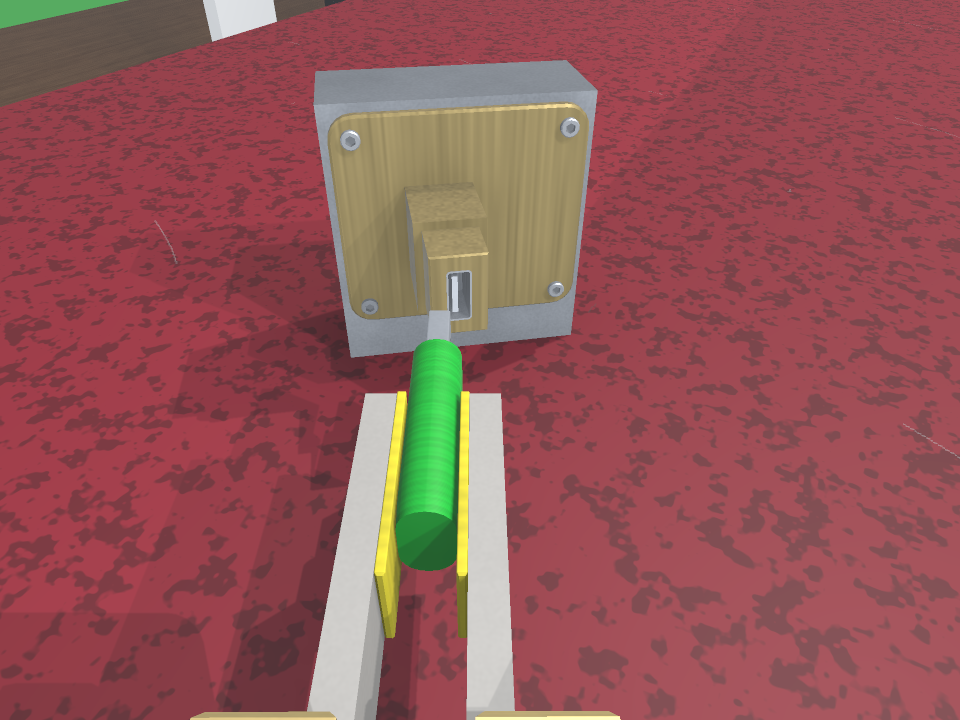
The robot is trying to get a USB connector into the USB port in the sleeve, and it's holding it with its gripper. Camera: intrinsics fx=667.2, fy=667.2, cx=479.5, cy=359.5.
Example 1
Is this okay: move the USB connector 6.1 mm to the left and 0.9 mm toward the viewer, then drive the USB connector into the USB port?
Not yet. That move goes the wrong way. Tilt the USB connector's rear end 10° to the right, pivoting on its tip. Move the USB connector 6.1 mm to the right and 0.9 mm toward the viewer. Then slide it straight in.
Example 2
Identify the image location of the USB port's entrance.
(459, 296)
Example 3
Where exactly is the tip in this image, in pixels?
(440, 332)
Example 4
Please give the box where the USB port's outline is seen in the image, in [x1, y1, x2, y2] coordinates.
[448, 271, 470, 319]
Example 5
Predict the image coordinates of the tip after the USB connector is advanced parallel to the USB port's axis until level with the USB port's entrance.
(434, 305)
